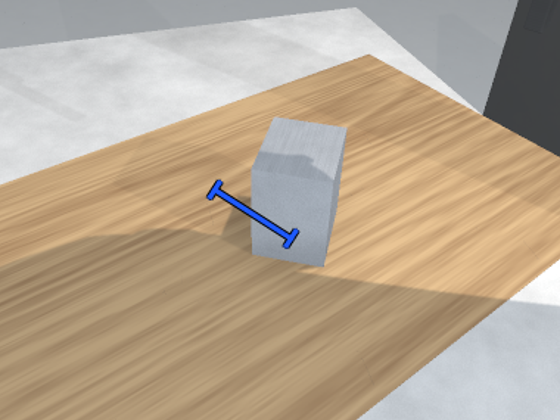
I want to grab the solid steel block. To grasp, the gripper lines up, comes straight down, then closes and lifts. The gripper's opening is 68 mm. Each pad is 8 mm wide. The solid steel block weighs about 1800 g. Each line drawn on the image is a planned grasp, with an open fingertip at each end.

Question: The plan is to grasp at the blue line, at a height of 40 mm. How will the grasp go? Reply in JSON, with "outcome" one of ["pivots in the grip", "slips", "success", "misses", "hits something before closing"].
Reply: {"outcome": "slips"}
